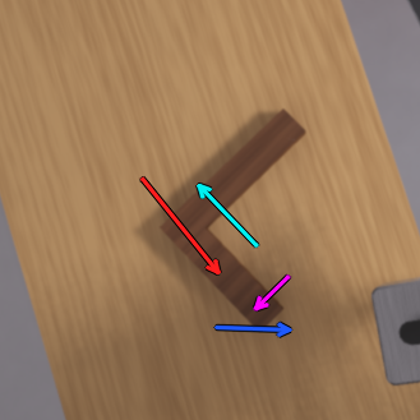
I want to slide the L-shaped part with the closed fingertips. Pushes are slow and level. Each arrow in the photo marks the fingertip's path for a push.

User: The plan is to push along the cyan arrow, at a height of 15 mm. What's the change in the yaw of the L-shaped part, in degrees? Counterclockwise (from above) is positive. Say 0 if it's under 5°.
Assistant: 0
